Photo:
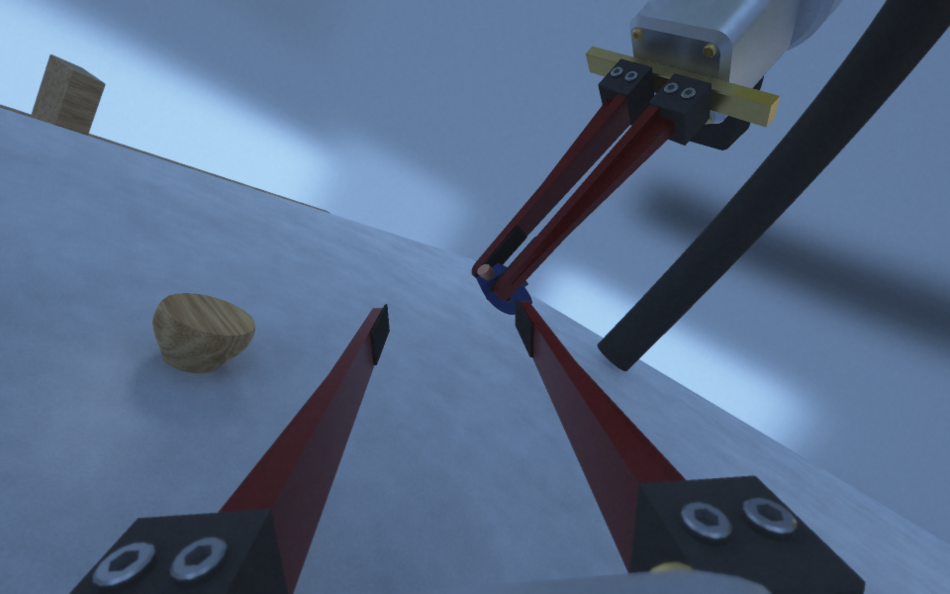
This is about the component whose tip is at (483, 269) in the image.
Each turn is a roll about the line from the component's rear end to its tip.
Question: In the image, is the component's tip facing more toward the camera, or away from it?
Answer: Toward

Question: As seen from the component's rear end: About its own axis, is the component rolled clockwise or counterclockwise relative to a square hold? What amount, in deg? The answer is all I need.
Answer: 19 degrees counterclockwise

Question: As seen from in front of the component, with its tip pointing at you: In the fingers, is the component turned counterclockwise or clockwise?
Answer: Clockwise

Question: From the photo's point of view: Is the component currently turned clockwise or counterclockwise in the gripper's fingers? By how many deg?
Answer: 19 degrees clockwise
